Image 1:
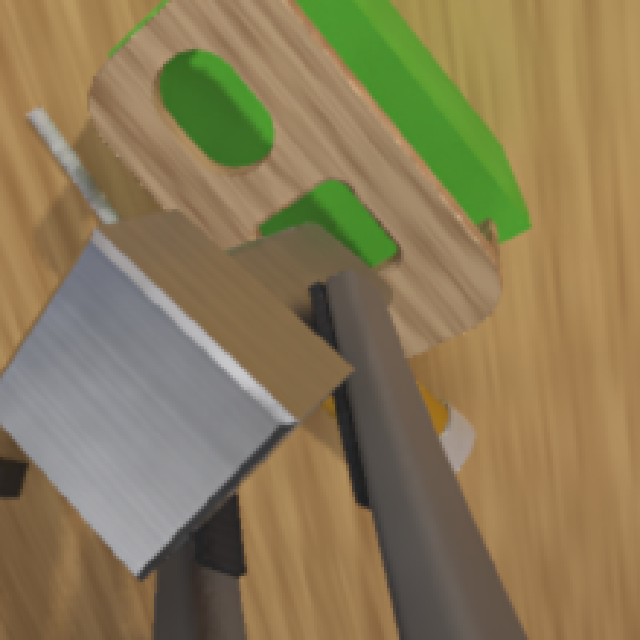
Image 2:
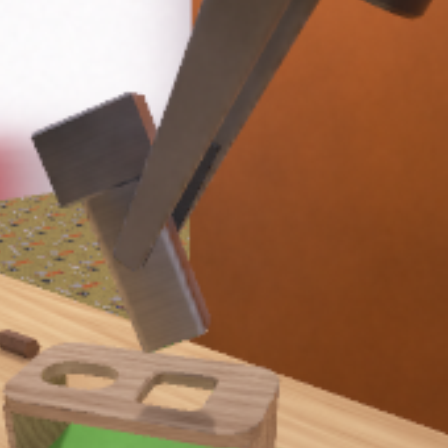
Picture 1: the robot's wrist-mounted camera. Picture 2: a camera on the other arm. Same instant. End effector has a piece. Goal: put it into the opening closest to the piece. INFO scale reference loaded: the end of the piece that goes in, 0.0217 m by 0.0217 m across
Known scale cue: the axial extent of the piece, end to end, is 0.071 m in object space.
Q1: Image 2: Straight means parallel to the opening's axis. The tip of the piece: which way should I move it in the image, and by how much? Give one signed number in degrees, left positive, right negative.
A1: 19°

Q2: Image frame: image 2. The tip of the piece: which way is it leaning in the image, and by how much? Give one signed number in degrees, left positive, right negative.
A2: -19°

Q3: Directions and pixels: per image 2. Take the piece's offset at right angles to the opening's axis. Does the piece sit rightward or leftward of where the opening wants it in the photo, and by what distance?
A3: Rightward, 0.9 mm

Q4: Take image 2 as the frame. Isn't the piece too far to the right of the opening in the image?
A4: Yes

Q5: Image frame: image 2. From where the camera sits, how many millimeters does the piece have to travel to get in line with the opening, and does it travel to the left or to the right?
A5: 0.9 mm, to the left

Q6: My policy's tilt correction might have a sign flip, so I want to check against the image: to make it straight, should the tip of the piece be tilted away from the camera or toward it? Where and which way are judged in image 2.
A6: The tip should be tilted away from the camera.

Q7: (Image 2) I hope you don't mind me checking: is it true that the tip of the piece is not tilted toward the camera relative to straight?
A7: No

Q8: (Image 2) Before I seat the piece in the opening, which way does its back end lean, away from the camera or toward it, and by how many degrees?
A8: Away from the camera, by 10 degrees.
